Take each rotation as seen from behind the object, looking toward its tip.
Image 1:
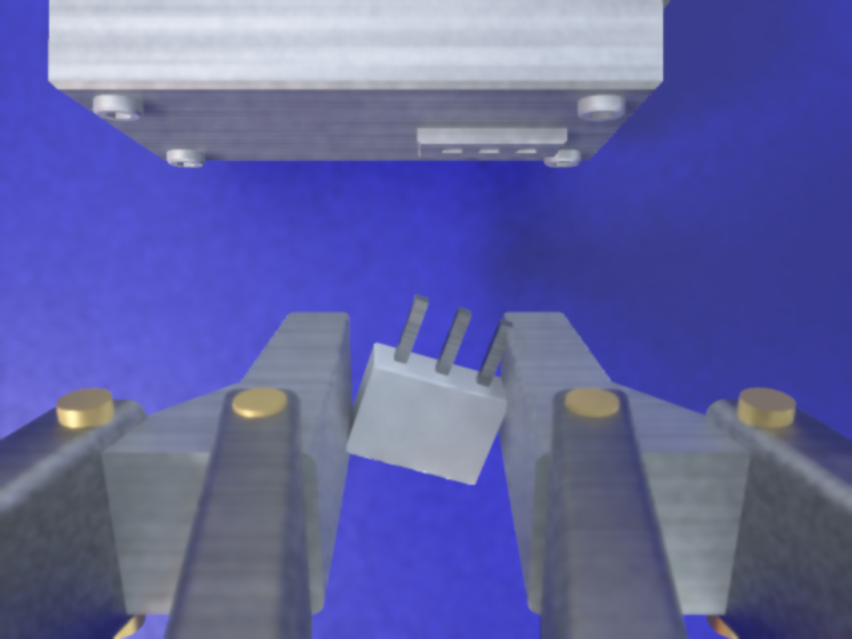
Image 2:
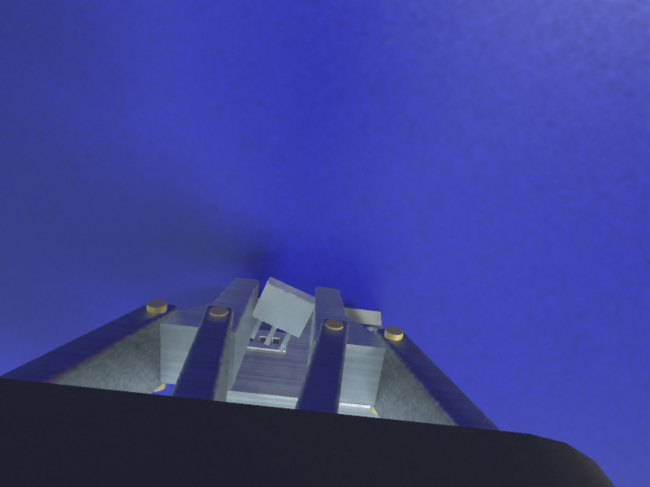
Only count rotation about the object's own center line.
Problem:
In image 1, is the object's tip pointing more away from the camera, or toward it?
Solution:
toward
